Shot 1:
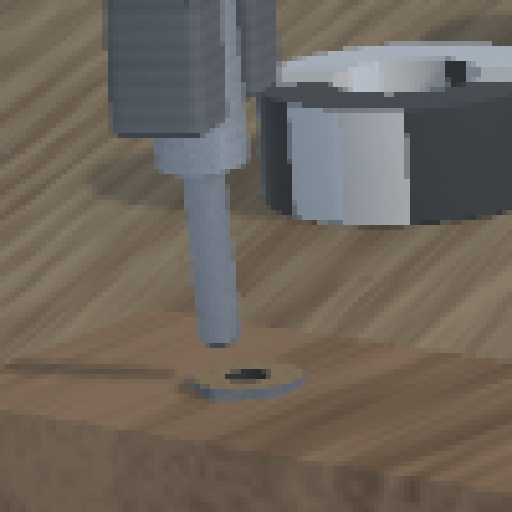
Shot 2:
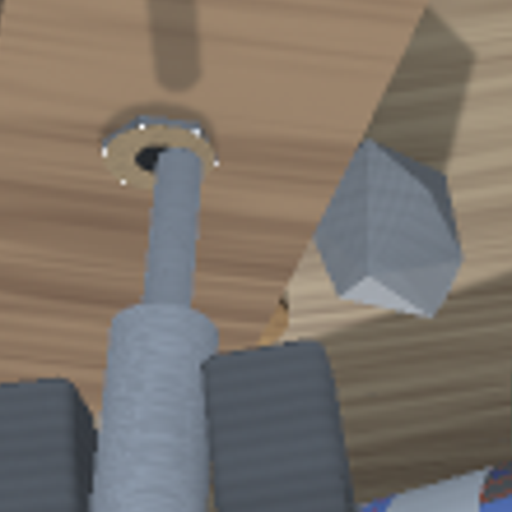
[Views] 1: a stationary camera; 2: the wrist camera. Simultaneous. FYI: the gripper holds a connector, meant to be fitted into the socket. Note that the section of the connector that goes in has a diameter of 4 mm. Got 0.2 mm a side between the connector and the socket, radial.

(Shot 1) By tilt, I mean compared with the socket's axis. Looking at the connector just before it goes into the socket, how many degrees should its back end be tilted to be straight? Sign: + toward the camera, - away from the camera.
-5°

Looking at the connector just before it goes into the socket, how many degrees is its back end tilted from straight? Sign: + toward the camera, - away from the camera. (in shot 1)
+5°

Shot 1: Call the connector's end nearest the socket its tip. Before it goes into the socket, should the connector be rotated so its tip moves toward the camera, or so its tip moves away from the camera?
It should be rotated so its tip moves toward the camera.

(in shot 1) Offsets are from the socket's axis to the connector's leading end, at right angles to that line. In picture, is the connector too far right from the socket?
No

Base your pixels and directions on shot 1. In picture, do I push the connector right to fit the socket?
Yes

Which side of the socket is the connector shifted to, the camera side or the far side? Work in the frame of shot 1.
The far side, 3 mm.

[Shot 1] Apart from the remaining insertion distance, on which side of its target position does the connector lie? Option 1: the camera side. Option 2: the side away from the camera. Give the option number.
2
